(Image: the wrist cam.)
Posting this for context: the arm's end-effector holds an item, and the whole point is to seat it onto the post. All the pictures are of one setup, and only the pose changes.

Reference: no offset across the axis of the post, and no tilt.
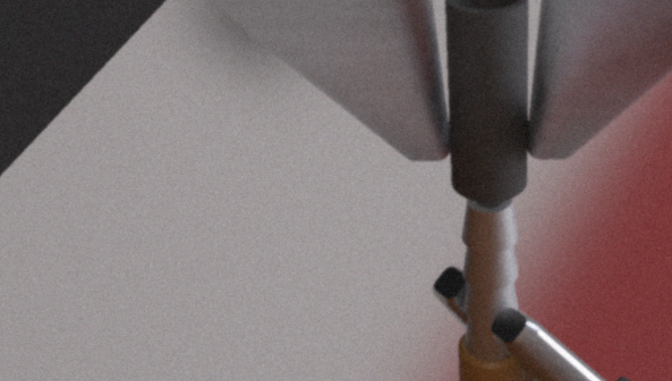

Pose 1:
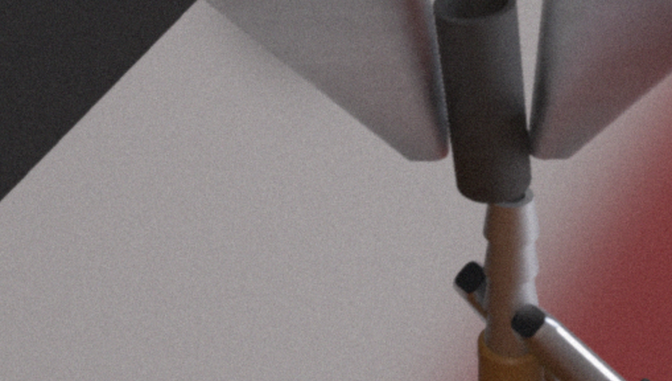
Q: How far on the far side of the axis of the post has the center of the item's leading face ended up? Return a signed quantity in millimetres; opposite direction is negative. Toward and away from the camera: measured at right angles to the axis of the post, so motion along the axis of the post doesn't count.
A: 0.0
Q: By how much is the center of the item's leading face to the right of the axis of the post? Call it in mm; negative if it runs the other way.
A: -2.5
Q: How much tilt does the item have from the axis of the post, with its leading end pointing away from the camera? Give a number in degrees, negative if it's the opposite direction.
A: 4
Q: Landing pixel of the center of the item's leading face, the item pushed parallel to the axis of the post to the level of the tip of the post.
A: [494, 195]

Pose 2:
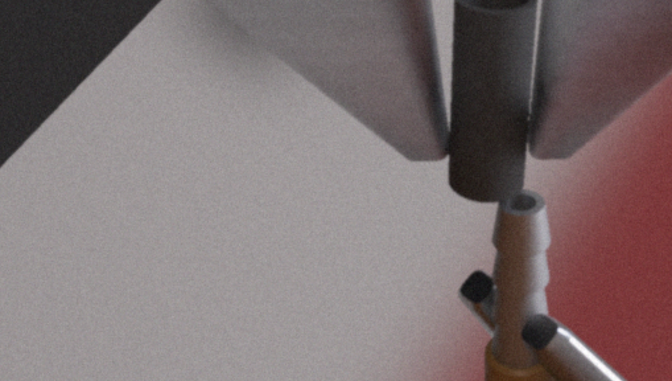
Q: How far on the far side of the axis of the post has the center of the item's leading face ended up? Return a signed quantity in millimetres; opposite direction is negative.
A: 4.4
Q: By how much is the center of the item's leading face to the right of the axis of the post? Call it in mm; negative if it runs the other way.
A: -5.2
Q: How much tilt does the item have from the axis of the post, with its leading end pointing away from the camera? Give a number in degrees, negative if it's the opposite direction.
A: 0
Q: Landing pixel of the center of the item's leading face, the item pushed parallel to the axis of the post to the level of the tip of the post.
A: [486, 185]

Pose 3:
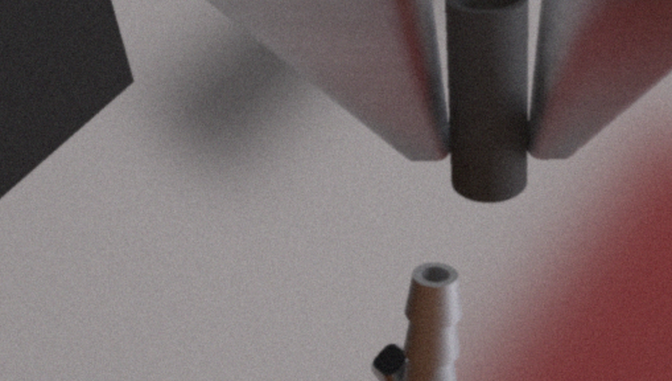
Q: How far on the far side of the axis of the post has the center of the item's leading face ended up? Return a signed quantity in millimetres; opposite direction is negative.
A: 5.8
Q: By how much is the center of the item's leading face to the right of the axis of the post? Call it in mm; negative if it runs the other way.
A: 7.1
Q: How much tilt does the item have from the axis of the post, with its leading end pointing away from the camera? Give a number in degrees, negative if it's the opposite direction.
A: 6
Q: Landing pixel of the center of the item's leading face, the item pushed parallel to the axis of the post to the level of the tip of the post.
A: [484, 256]

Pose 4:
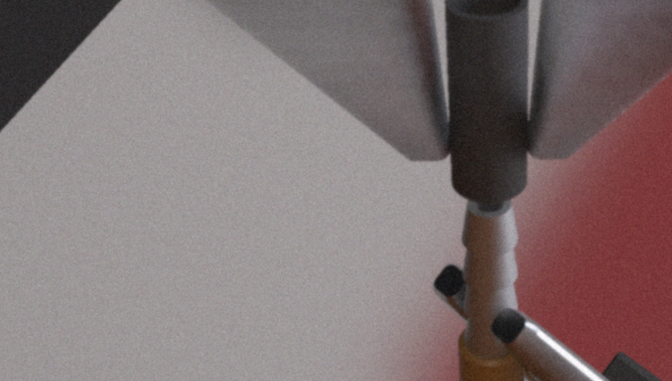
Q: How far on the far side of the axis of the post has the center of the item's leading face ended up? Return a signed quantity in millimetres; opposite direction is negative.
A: 0.0
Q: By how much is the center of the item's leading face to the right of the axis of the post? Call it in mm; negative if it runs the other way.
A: 0.1
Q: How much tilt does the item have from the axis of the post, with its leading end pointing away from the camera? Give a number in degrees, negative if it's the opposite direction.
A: 0
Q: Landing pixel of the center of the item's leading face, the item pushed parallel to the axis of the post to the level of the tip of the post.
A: [489, 203]

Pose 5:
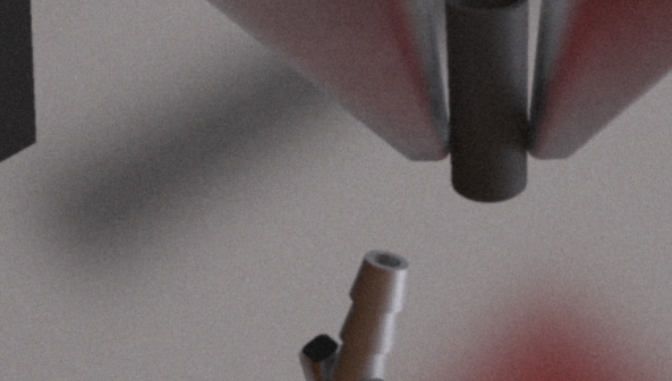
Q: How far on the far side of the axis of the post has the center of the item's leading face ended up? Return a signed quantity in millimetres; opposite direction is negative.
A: 1.8
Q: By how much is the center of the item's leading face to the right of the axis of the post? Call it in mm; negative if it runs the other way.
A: 11.7
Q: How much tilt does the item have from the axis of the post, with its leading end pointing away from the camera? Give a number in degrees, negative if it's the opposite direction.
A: 15
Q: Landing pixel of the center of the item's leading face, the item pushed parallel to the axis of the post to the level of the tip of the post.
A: [463, 275]

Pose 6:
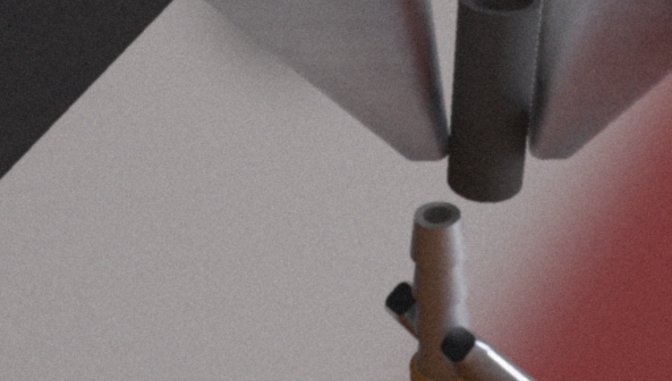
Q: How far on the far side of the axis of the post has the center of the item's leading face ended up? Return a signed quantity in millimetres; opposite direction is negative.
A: 5.9
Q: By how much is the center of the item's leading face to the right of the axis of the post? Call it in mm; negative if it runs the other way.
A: 6.9
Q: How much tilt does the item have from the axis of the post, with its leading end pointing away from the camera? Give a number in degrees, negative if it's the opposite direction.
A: 1
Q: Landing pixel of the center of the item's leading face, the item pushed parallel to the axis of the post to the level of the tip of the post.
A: [484, 190]

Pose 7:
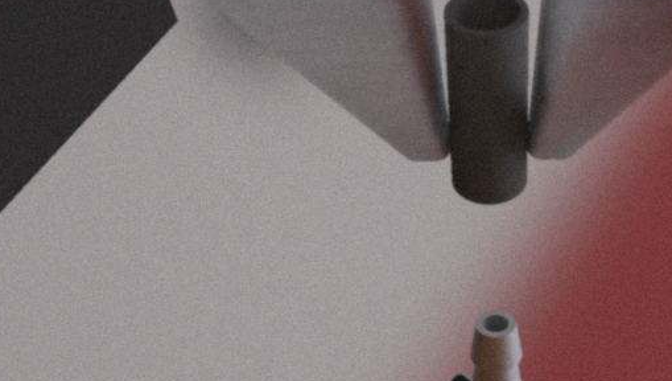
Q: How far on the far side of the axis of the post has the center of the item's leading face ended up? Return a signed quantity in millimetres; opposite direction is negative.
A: -3.0
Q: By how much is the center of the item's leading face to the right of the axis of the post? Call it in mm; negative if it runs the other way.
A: -0.7
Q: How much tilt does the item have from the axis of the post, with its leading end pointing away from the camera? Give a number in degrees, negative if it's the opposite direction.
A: 9
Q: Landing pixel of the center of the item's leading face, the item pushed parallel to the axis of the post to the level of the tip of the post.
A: [491, 335]
